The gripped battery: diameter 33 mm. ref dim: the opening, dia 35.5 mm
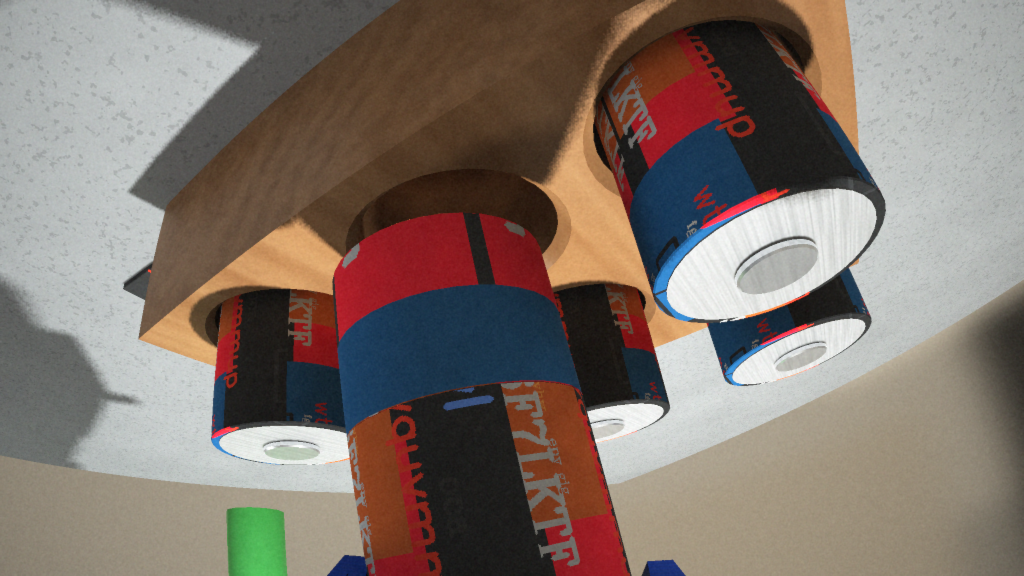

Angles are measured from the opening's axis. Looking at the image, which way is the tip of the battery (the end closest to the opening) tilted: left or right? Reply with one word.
left

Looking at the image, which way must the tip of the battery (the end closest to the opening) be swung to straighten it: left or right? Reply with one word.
right

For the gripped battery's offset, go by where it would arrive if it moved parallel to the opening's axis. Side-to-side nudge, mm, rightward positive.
4.1 mm

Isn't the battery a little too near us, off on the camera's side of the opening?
Yes
